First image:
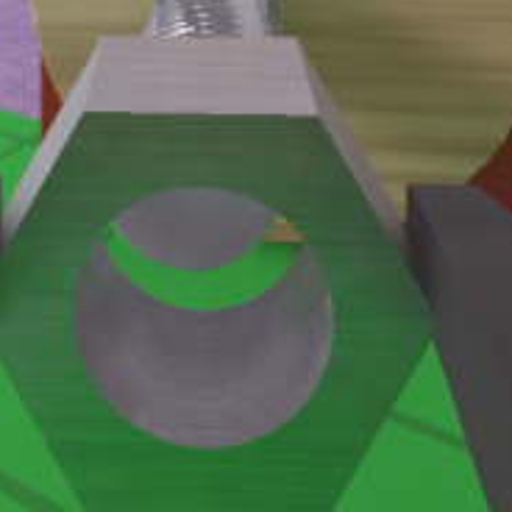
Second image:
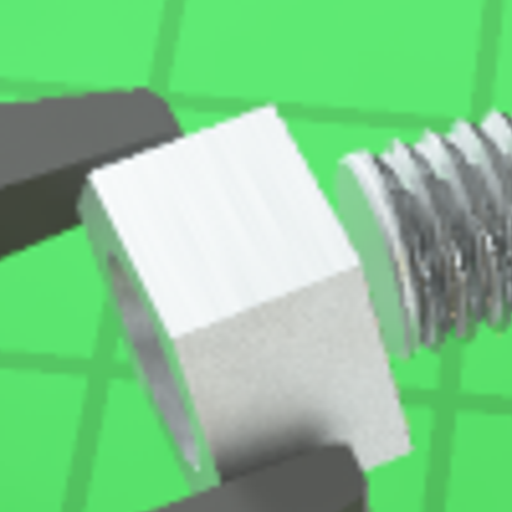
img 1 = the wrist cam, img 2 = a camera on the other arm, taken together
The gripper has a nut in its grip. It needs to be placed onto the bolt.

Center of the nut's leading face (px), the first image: (200,203)
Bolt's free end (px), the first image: (187,177)
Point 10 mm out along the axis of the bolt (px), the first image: (179,219)
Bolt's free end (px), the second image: (369,260)
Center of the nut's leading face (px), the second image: (328,290)
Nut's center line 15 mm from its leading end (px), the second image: (199,341)
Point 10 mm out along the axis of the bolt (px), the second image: (281,286)
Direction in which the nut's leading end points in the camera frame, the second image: [0.91, -0.38, 0.19]
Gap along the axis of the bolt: 5.4 mm
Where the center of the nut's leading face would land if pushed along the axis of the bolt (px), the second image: (375,276)
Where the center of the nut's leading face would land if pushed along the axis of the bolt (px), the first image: (204,181)
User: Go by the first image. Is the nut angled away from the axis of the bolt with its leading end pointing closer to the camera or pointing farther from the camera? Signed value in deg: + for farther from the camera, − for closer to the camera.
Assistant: -1.3
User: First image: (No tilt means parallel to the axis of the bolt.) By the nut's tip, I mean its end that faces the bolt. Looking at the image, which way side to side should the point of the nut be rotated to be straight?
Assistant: Right
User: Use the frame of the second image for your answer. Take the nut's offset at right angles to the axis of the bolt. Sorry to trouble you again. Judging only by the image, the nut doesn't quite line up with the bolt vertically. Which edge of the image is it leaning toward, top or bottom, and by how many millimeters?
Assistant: Bottom, 1.8 mm
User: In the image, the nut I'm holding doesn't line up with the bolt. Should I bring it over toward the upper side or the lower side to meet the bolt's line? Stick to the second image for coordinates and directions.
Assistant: upper
